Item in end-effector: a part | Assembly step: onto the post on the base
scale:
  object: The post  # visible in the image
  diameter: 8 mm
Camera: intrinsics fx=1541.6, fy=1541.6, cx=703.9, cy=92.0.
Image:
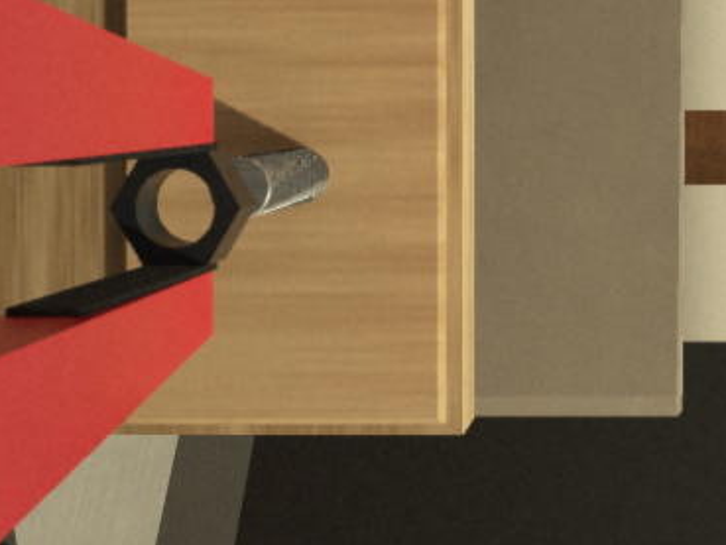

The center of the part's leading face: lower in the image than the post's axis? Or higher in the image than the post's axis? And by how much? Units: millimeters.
Lower, 0.8 mm
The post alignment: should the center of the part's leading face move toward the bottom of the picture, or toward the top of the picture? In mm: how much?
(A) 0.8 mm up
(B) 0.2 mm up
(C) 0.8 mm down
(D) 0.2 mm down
A
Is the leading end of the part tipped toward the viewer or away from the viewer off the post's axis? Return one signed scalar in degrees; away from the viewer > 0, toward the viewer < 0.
0
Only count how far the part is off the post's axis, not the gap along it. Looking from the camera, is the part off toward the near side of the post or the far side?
Far side
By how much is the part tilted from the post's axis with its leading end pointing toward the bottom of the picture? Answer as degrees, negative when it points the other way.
0
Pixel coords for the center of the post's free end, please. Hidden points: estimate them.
(239, 187)
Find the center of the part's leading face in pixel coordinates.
(194, 203)
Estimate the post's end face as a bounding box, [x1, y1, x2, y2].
[208, 157, 270, 218]
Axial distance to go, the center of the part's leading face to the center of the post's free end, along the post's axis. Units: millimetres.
10.2 mm
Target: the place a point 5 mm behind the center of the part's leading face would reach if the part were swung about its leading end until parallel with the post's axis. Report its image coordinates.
(180, 207)
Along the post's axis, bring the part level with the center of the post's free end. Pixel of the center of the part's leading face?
(222, 197)
